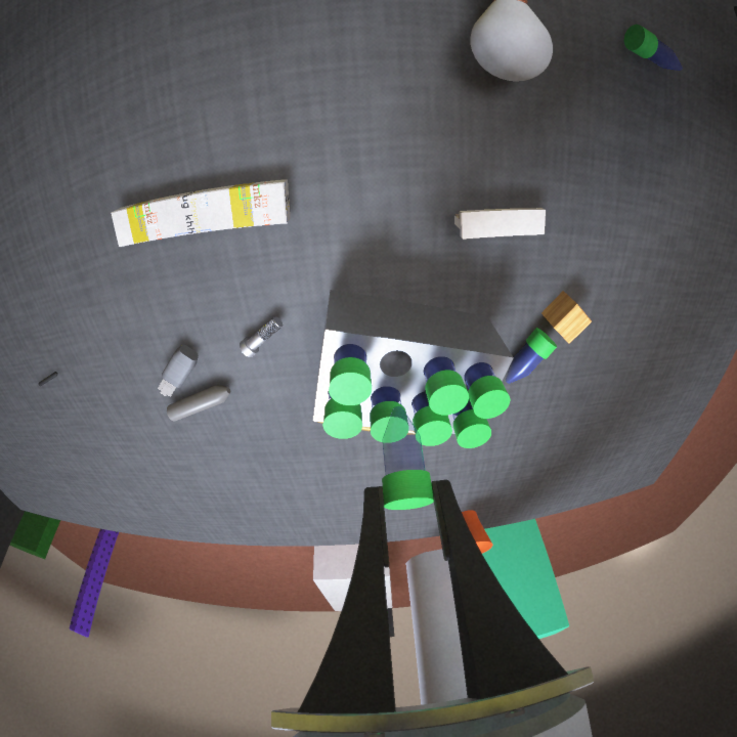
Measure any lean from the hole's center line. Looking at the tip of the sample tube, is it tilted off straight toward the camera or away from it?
Toward

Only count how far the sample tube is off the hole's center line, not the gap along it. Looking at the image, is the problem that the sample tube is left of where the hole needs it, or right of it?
It's left of it.
